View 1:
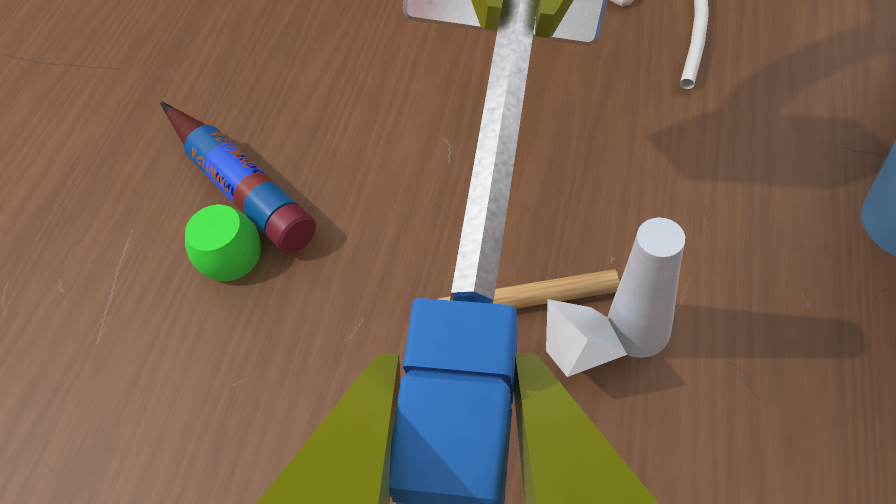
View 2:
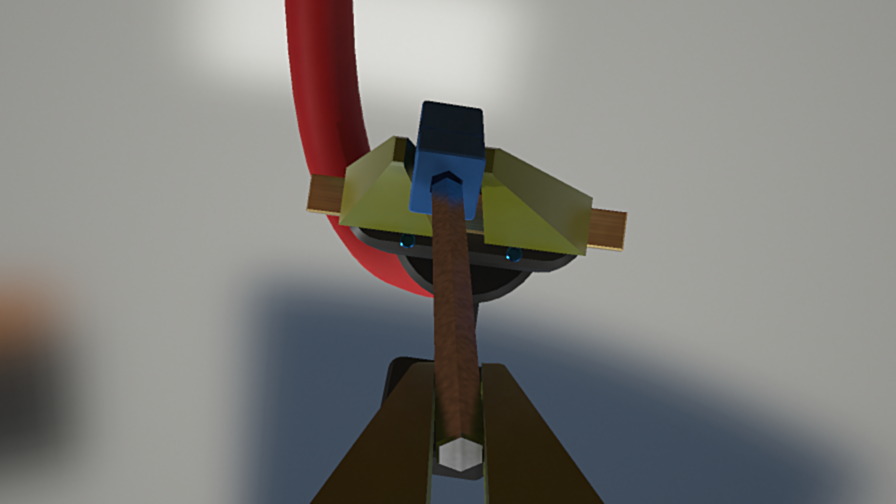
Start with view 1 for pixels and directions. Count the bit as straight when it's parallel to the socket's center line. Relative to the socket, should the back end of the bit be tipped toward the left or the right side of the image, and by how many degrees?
Toward the left side, 2.5 degrees

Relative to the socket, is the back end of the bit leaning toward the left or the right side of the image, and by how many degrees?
Toward the right side, 2.5 degrees

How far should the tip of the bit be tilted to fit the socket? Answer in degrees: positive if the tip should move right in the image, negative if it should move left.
+2.5°
